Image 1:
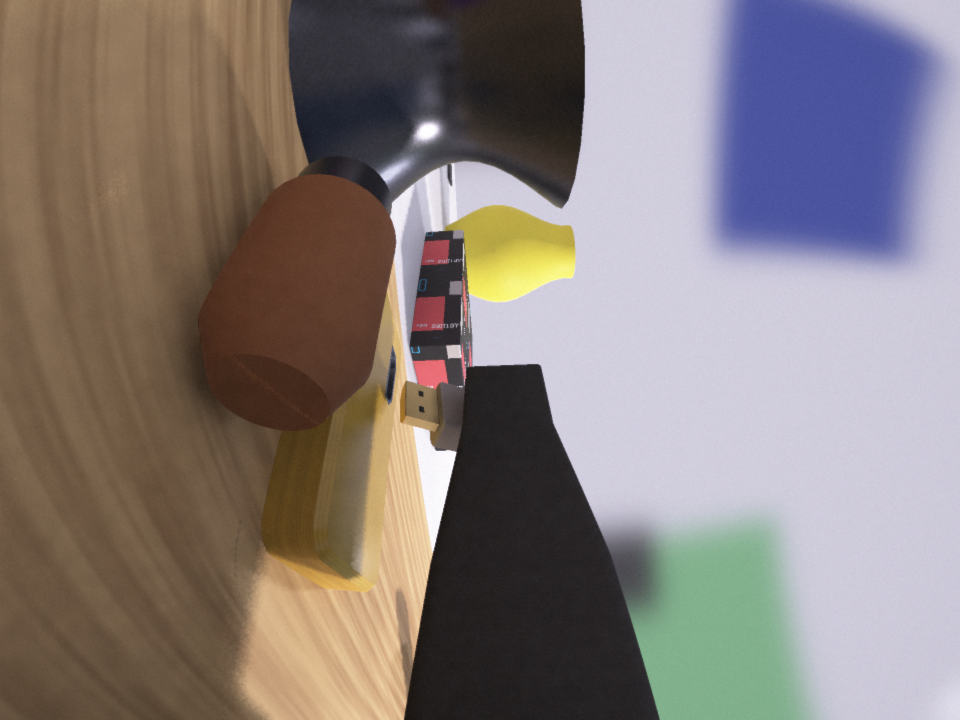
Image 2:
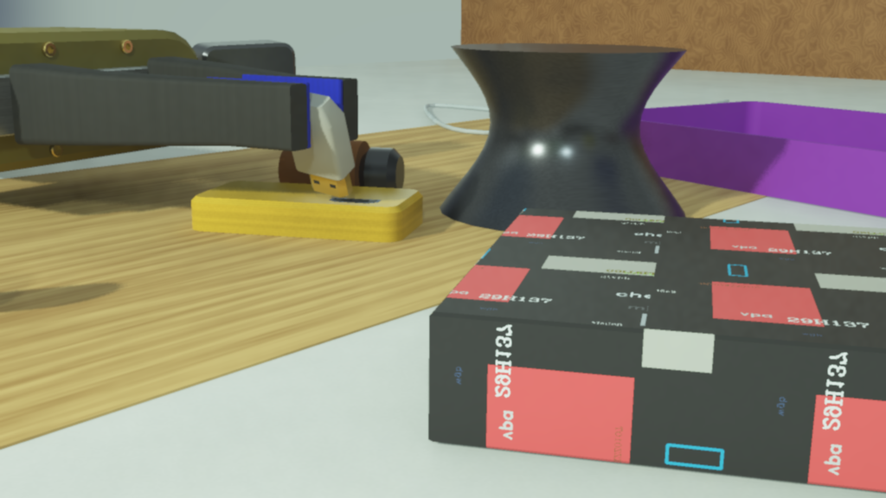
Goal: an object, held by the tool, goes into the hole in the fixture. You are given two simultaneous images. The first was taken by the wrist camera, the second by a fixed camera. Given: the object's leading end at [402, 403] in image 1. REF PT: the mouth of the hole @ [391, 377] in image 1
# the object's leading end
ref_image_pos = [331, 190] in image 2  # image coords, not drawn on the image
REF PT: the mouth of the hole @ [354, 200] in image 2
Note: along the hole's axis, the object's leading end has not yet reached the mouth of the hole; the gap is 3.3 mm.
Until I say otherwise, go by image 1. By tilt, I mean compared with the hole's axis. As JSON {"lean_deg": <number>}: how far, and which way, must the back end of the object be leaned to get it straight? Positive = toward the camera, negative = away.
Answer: {"lean_deg": 23}

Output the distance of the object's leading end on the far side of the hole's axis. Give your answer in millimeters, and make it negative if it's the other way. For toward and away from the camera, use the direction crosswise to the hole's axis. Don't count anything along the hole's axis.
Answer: -2.7

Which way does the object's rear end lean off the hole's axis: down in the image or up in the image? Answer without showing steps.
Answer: Down

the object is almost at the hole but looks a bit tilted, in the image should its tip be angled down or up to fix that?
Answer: its tip should be angled down.

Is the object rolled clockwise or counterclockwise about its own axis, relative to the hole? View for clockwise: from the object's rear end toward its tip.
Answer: Clockwise
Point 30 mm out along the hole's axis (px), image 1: [506, 372]
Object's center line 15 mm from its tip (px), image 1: [456, 418]
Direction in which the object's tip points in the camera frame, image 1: [-0.90, -0.29, -0.34]
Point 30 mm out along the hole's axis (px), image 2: [353, 107]
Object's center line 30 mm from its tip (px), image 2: [312, 112]
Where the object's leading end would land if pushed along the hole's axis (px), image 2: [331, 200]
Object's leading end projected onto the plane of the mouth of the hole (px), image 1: [389, 403]
